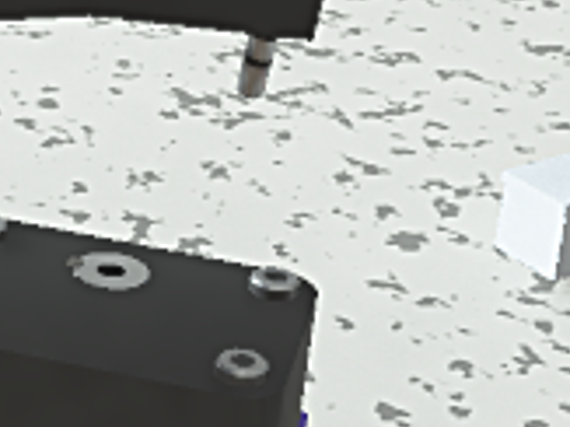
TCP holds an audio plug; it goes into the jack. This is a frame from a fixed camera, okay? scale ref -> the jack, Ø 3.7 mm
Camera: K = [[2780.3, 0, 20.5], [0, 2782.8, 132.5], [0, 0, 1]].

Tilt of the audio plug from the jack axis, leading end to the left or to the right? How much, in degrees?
left, 7°
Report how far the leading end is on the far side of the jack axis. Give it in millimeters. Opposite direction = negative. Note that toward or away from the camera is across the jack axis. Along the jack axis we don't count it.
-4.2
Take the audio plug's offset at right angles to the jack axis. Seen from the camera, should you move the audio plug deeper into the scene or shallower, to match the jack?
Deeper
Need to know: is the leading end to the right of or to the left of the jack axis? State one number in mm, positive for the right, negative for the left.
14.2
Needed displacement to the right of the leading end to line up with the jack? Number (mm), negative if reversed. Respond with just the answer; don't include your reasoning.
-14.2
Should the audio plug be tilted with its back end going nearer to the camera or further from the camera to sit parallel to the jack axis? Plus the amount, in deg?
Hard to tell from this view: probably between 14° nearer and 19° further. A closer look or another angle would help.
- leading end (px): (248, 95)
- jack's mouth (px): (111, 270)
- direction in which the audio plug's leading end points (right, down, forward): [-0.20, 0.91, 0.37]
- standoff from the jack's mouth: 27.8 mm
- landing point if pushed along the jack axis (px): (222, 299)
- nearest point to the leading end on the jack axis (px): (133, 67)
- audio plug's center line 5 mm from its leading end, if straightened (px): (253, 56)
